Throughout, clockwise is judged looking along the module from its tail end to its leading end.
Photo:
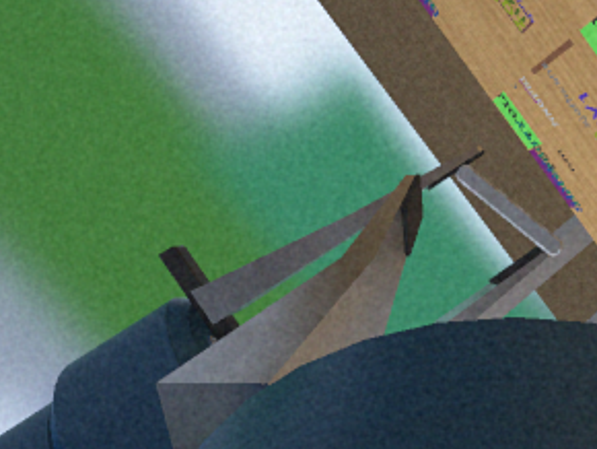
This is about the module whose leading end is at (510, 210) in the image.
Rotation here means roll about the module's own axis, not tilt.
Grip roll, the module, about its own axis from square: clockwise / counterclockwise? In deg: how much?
17° clockwise
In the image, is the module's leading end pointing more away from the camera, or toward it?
Toward
